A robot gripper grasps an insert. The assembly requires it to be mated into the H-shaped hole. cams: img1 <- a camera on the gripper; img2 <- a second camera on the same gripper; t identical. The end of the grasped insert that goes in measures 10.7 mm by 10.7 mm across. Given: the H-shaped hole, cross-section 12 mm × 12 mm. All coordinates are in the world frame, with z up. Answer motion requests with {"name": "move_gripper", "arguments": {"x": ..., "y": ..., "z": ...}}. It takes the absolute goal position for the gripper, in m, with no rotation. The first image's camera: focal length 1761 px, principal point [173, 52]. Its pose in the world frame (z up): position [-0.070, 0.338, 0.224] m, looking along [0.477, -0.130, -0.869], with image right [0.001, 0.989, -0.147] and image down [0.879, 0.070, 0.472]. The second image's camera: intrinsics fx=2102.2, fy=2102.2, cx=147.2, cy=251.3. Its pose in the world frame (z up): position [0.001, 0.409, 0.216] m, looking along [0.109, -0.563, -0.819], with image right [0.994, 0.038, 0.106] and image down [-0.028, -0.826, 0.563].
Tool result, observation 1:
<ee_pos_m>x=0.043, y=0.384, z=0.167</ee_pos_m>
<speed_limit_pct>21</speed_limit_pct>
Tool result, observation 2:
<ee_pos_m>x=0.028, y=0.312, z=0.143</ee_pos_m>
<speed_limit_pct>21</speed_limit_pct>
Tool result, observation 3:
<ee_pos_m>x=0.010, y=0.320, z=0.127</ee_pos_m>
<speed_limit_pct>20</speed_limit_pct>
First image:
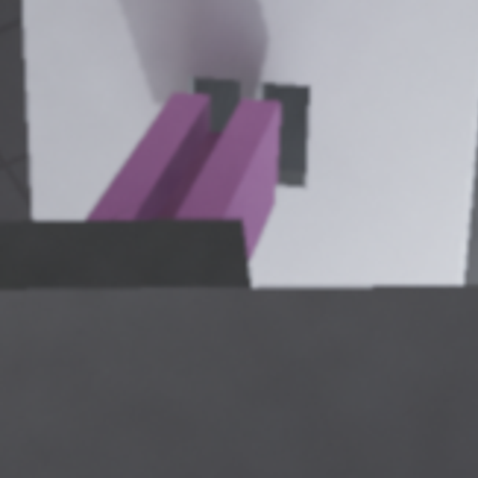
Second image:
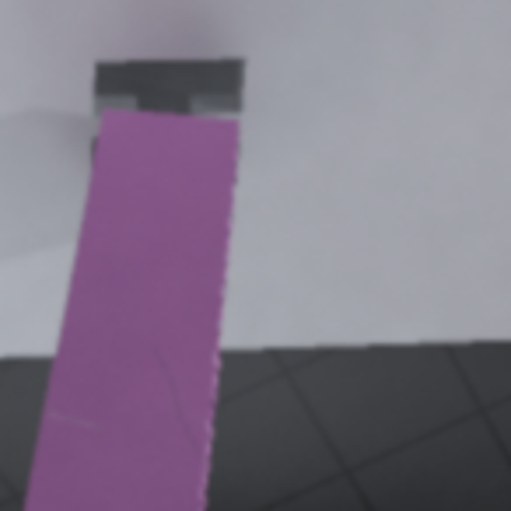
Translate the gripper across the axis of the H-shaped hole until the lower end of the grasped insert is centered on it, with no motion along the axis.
{"name": "move_gripper", "arguments": {"x": 0.010, "y": 0.322, "z": 0.127}}
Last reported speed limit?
20%
